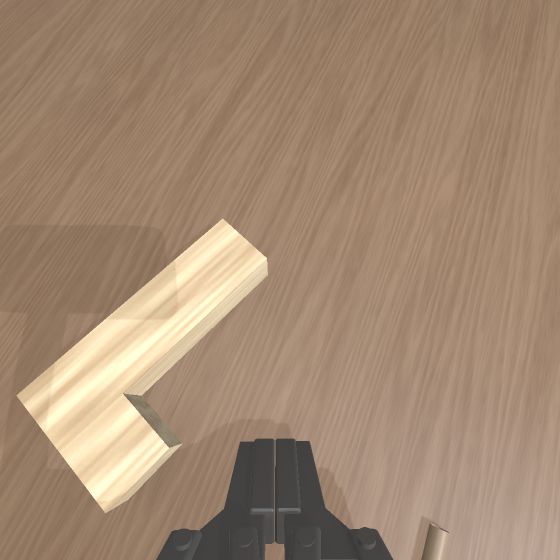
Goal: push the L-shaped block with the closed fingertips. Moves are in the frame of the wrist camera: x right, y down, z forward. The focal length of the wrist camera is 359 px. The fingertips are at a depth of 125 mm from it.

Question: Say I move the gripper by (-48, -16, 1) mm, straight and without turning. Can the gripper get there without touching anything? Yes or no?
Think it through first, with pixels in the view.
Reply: Path of the gripper's tip: (274, 452) to (138, 404)
Height above the table: 12 mm to 16 mm
After 23 mm, a finger hits the L-shaped block at (169, 448).
Answer: No
